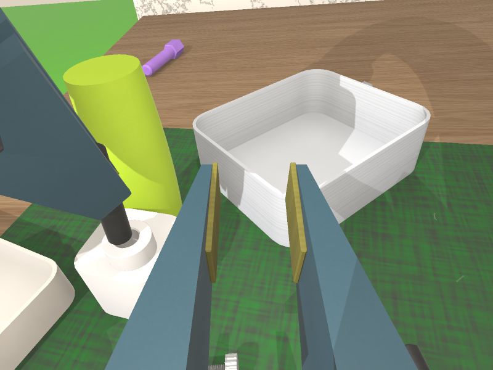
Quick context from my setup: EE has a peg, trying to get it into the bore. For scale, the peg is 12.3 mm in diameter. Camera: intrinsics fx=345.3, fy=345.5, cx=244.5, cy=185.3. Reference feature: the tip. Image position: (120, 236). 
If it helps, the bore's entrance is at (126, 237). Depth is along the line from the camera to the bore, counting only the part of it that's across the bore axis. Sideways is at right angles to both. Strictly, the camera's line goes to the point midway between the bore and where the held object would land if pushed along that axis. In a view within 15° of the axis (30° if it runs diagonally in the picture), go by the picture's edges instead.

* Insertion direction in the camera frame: [0.08, 0.75, 0.66]
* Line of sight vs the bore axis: 46°
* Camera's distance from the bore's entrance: 19.0 cm
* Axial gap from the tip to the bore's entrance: 0.7 mm
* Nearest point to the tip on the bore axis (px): (126, 236)
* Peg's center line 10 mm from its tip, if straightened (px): (113, 223)
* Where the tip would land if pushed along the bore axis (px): (120, 237)

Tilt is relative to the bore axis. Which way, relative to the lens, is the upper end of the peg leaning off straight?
Toward the lens

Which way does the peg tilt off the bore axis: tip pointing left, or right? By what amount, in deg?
4° left

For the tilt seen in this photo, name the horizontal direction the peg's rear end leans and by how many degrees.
Right, 4°

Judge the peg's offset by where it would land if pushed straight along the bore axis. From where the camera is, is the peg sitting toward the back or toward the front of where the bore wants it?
back

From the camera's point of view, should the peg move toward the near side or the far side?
Toward the near side.
